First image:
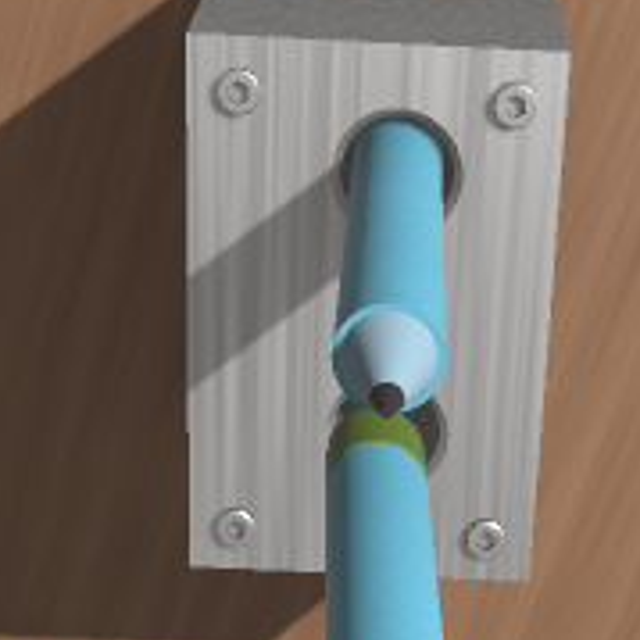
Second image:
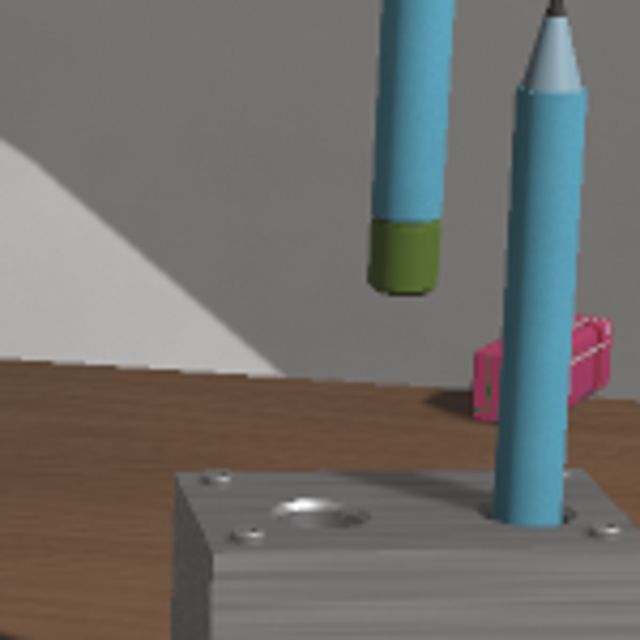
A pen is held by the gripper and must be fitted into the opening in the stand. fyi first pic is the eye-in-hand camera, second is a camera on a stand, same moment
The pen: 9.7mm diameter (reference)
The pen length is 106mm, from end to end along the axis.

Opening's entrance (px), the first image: (385, 435)
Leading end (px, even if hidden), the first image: (374, 450)
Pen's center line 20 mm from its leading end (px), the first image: (378, 530)
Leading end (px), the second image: (402, 290)
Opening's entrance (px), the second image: (319, 514)
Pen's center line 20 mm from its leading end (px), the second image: (410, 144)
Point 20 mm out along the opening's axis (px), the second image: (325, 373)
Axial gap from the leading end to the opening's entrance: 31.3 mm
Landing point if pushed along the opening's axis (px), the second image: (392, 511)
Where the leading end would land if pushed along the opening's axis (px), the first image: (380, 346)
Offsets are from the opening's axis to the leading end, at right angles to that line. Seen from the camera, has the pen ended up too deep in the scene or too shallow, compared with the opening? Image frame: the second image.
Too deep
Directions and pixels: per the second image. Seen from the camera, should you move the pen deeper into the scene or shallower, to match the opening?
Shallower
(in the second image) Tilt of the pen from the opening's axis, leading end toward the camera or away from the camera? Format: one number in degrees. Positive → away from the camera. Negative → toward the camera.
2
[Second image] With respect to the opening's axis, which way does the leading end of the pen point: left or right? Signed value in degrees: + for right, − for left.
-1
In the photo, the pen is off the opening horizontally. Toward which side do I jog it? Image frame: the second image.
The left side
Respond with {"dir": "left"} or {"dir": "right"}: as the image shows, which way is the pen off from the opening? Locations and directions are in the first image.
{"dir": "left"}
